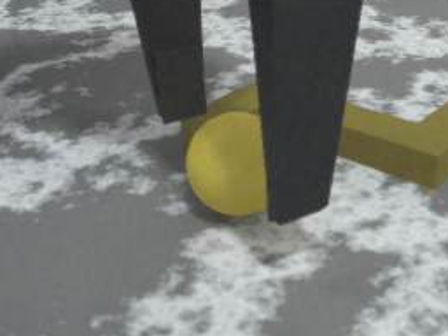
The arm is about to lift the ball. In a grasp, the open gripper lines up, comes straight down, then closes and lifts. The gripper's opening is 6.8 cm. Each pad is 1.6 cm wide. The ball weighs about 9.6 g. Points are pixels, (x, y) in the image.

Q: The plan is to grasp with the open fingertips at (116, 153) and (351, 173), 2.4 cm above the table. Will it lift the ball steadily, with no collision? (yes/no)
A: no
